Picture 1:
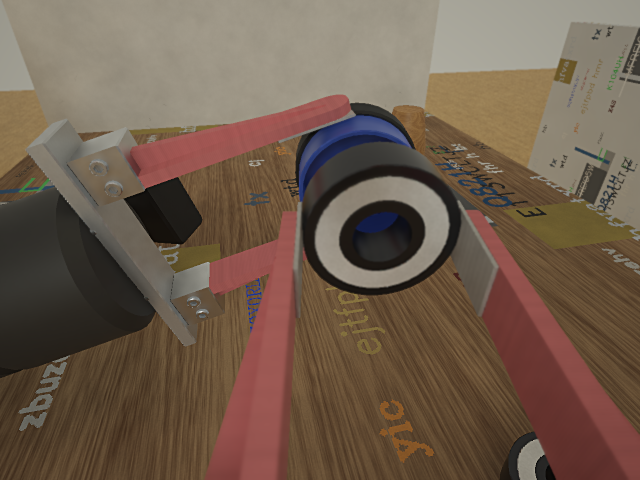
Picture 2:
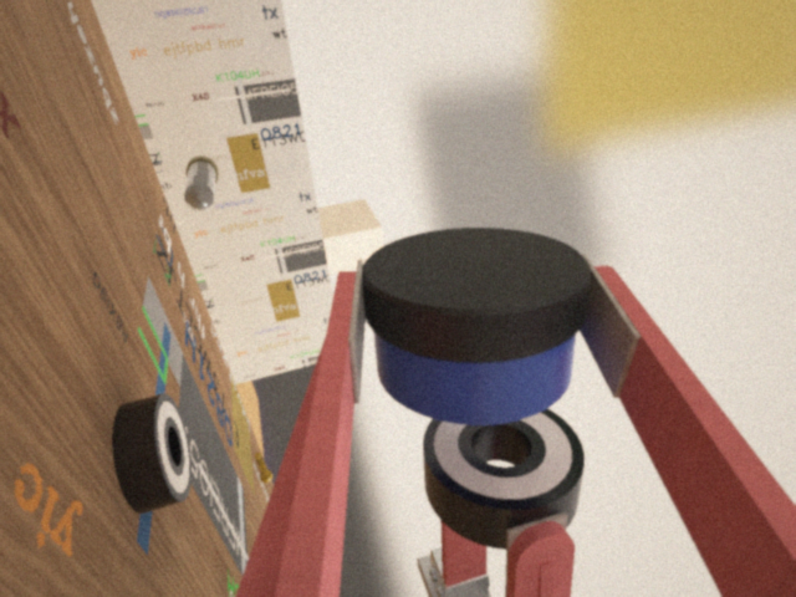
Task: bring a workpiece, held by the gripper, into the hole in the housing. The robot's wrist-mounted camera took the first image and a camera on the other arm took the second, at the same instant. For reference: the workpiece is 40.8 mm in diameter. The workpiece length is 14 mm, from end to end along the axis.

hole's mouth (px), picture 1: (361,191)
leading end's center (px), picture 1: (373,210)
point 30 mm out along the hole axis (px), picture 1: (373,240)
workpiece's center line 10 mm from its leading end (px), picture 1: (379,229)
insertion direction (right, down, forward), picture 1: [-0.03, -0.58, 0.81]
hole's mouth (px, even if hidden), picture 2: (471,363)
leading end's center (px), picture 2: (501,444)
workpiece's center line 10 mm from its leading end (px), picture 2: (499,472)
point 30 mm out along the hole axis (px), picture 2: (471,461)
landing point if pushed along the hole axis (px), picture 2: (504,356)
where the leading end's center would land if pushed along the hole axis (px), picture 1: (361,169)
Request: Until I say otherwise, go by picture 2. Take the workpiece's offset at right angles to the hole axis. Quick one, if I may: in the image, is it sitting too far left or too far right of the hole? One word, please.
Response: right
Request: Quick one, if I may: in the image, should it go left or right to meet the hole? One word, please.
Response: left
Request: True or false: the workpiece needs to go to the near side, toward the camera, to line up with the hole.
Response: True
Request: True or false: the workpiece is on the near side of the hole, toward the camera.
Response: False
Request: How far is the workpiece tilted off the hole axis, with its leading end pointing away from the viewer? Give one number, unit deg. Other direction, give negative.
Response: -2
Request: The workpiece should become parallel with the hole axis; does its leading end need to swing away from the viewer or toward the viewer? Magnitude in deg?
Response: away, 2°
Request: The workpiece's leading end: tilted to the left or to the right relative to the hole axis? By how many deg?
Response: right, 1°
